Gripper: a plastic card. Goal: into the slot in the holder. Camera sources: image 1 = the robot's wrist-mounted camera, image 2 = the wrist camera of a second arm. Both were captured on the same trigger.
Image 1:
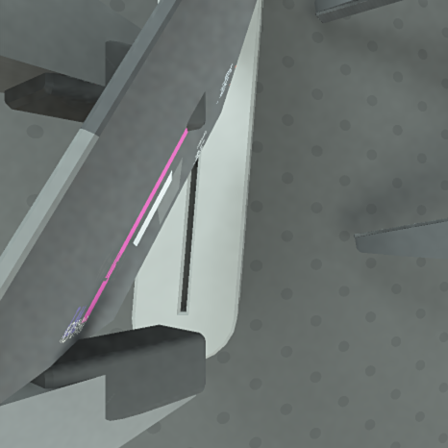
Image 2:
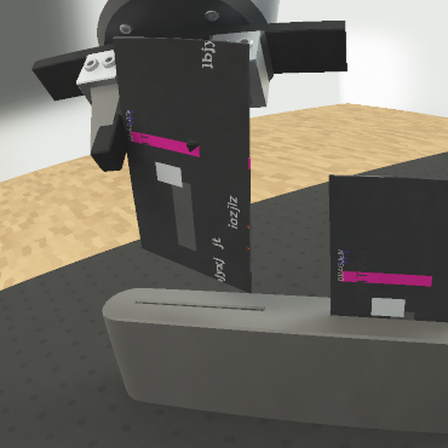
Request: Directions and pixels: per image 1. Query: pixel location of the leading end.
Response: (169, 207)
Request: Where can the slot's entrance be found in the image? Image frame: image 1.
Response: (190, 210)
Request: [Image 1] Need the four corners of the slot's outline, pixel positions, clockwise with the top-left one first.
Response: (195, 112), (201, 113), (186, 309), (180, 309)
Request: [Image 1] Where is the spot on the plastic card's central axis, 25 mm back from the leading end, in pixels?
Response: (169, 187)
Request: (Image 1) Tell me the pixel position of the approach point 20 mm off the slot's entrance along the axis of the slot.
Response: (179, 207)
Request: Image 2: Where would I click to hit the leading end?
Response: (192, 269)
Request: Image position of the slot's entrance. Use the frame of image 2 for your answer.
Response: (195, 304)
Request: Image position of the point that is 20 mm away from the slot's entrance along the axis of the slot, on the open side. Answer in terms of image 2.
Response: (187, 258)
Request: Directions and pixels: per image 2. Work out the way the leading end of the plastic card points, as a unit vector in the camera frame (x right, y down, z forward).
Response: [-0.01, 0.74, 0.67]
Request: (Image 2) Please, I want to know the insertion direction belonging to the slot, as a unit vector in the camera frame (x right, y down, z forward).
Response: [0.07, 0.85, 0.53]
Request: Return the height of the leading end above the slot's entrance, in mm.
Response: 14.3
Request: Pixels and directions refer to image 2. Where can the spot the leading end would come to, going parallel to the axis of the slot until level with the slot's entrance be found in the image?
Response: (198, 301)
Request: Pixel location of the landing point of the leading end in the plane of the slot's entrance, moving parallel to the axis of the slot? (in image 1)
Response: (179, 209)
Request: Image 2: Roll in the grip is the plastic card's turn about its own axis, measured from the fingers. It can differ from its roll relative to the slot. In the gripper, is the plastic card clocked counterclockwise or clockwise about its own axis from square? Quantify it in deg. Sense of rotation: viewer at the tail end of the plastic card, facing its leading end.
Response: 24° clockwise
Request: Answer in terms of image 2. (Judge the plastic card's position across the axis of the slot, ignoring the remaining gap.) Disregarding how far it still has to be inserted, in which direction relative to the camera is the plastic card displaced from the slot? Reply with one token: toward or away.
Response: away
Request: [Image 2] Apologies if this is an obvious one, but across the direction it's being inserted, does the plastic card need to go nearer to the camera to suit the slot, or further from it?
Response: nearer
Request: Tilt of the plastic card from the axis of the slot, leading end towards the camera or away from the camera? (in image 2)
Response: Away
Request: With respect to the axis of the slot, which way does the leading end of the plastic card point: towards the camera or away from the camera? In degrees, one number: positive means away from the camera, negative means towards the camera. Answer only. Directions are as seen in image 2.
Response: 11
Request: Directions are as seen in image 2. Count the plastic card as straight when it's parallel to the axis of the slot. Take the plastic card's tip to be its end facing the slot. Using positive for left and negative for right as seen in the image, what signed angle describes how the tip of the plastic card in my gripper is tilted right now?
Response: 2°
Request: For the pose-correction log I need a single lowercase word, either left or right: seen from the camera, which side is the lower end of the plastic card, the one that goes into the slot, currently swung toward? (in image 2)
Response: left
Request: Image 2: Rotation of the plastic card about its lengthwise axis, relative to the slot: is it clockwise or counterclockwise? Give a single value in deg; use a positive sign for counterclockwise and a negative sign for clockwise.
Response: -19
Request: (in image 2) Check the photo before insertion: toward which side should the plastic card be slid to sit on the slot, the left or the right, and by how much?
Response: The left, 1.3 mm
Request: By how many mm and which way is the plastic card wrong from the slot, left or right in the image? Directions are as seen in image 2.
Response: 1.3 mm right
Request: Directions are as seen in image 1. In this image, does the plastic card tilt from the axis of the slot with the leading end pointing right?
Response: No
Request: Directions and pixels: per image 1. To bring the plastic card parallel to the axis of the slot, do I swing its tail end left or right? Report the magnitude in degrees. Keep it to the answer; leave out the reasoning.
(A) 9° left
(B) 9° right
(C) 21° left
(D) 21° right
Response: A
